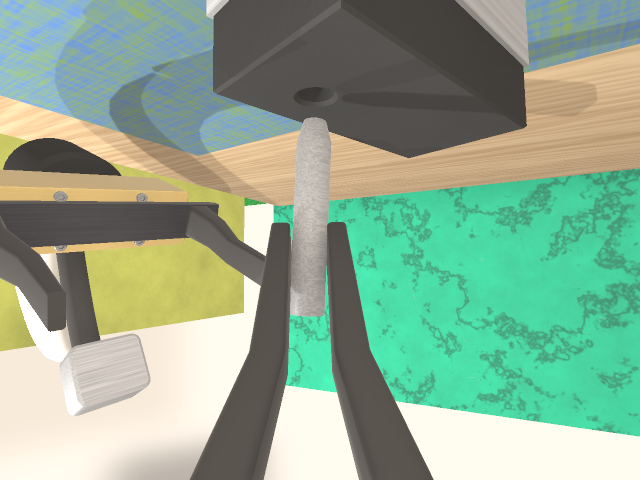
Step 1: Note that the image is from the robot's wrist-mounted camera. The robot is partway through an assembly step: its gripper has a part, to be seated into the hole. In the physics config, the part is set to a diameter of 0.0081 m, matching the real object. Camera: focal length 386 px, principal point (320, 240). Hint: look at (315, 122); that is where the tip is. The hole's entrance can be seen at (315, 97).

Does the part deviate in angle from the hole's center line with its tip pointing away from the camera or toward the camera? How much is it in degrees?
0°
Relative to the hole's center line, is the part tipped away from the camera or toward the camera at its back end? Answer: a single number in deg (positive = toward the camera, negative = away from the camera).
0
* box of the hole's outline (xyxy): [297, 89, 334, 105]
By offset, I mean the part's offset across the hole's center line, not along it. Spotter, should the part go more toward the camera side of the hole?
No
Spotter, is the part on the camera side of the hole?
Yes
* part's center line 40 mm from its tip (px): (307, 293)
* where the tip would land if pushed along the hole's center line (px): (314, 96)
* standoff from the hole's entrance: 6 mm
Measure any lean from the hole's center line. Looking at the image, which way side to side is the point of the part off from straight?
Right
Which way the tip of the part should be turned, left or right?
It should be turned to the left.
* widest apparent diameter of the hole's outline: 36 px
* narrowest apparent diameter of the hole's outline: 16 px
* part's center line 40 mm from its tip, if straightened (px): (316, 293)
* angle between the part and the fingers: 39°
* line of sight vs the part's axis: 69°
